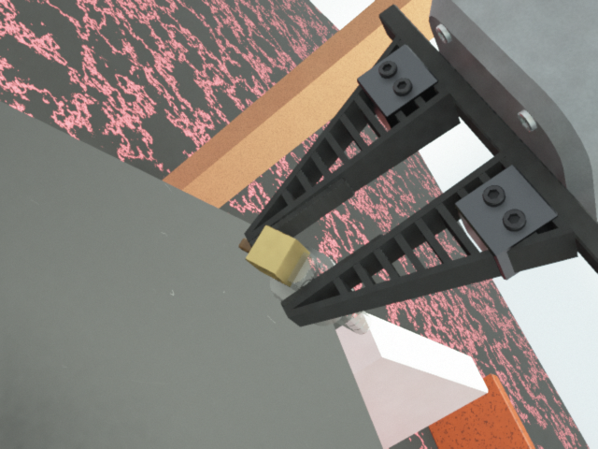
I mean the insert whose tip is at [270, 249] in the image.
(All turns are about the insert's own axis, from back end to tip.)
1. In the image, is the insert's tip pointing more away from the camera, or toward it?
Toward
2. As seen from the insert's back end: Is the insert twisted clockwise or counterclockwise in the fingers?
Clockwise
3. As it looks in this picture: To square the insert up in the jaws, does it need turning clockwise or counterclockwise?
Clockwise
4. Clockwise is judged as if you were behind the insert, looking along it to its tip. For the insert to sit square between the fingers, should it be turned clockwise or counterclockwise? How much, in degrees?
29 degrees counterclockwise
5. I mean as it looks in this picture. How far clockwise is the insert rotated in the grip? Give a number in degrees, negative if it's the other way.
-29
